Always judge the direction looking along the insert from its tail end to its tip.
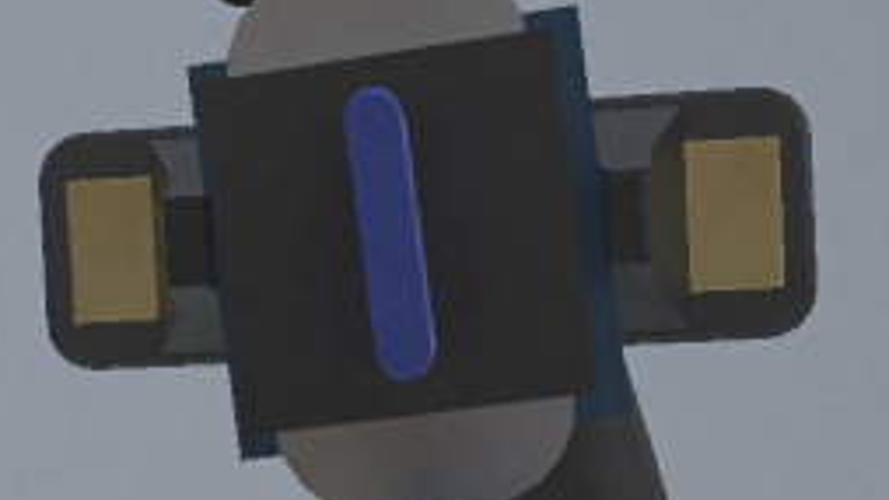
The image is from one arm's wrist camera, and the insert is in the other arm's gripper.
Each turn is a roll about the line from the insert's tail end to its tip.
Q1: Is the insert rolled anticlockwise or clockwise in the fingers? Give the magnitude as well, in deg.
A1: Clockwise, 5°
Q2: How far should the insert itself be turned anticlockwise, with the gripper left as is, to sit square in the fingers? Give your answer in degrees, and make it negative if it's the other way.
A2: +5
